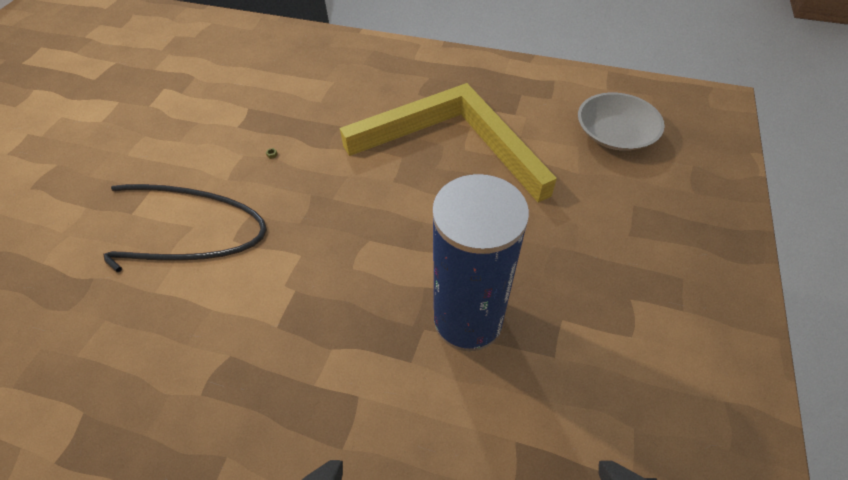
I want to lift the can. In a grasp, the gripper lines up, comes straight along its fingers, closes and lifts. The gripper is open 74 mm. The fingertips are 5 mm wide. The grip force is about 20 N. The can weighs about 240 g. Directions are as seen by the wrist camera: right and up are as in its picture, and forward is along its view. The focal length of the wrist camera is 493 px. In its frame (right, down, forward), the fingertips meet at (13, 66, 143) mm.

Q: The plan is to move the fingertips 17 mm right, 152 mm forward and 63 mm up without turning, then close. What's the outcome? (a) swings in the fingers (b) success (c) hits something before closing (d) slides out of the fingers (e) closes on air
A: b

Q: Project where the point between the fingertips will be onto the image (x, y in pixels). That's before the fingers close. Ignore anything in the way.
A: (475, 245)

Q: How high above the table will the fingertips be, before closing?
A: 105 mm

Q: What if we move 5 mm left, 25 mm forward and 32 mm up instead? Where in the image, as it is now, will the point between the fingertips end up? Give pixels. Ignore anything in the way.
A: (447, 338)
